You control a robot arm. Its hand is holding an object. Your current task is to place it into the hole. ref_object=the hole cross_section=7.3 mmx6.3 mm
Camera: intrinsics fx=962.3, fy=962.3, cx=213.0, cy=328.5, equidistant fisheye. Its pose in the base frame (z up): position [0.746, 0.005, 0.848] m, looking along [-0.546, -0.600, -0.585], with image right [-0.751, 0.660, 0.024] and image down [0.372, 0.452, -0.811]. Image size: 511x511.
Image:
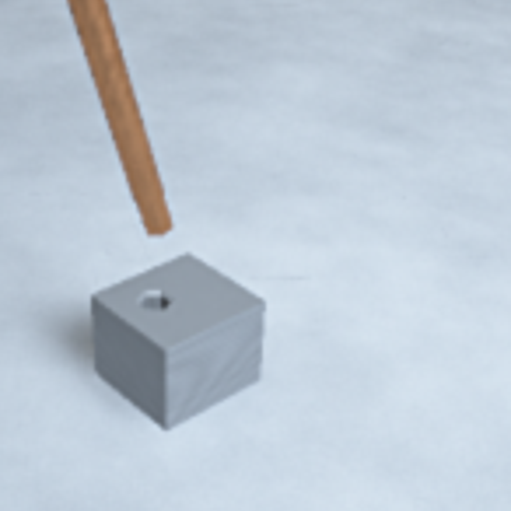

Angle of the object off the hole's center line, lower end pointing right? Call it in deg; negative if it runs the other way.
+13
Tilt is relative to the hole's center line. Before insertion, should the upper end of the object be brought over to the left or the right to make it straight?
right
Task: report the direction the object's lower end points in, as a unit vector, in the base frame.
[-0.30, -0.01, -0.95]
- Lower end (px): (159, 228)
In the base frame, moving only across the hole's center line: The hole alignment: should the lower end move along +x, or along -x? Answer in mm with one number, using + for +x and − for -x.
-1
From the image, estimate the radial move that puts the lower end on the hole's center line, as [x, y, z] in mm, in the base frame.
[-0.9, -3.0, 0.0]
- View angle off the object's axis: 50°
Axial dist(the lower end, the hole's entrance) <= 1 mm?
No
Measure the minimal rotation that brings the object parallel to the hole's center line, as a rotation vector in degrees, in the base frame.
[0, -17, 0]
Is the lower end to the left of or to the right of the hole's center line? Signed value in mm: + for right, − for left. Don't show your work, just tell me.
+1
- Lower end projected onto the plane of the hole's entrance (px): (160, 307)
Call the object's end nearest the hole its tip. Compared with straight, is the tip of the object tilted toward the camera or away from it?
The tip is tilted 11° away from the camera.
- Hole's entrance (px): (155, 300)
